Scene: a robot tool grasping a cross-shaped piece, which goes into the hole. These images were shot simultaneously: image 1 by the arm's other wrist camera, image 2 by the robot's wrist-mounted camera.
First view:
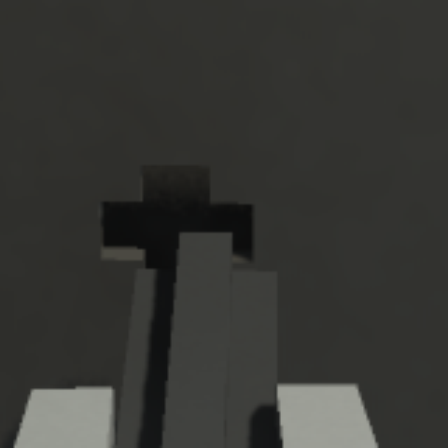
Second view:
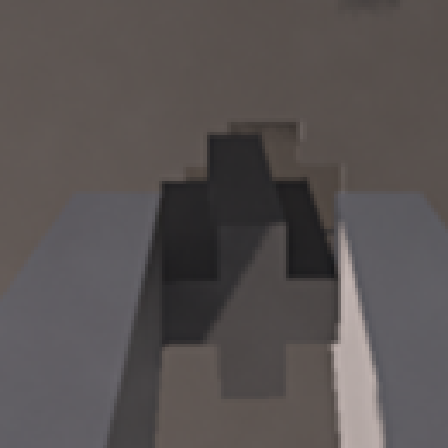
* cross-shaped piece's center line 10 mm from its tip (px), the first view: [201, 375]
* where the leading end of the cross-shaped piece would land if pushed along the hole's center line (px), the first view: [209, 245]
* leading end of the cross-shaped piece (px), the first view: [206, 292]

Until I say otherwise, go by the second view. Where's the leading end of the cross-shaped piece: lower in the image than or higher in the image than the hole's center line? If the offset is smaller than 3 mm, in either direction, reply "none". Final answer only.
none

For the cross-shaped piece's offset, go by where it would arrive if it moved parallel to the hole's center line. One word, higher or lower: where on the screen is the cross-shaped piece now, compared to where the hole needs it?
higher

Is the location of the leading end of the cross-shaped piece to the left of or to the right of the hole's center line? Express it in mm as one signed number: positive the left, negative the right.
2.7
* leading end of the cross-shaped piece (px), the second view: [233, 205]
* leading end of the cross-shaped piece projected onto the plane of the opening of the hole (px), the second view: [230, 185]
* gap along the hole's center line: 6.2 mm
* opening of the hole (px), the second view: [264, 200]
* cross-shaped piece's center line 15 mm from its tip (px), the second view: [243, 261]
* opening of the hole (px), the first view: [176, 231]

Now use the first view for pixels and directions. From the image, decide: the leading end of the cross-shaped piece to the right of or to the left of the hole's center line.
right

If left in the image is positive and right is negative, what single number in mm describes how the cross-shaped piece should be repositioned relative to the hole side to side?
+2.8 mm

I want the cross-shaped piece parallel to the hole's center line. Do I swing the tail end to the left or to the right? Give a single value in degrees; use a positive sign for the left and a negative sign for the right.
0.0
